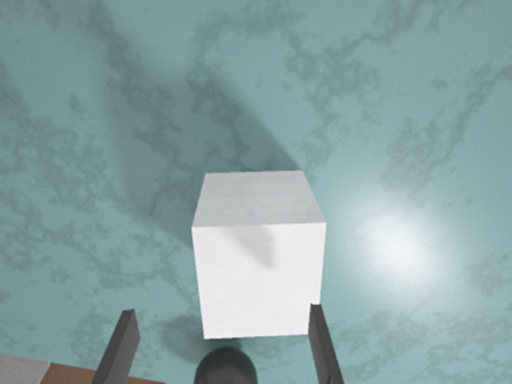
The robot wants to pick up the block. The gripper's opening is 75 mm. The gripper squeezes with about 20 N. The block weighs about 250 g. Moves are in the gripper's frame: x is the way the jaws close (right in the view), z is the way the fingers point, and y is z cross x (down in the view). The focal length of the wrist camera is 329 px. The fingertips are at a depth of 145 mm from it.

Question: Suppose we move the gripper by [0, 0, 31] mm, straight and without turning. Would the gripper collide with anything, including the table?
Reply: Yes.

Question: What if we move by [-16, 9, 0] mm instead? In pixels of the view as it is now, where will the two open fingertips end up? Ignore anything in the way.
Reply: [103, 338] and [271, 333]

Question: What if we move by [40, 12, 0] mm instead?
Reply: [230, 339] and [392, 334]

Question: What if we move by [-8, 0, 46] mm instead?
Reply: [147, 258] and [280, 255]

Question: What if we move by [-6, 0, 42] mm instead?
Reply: [147, 263] and [283, 260]

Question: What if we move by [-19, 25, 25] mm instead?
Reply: [123, 321] and [263, 317]

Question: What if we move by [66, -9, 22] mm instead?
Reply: [284, 271] and [433, 267]
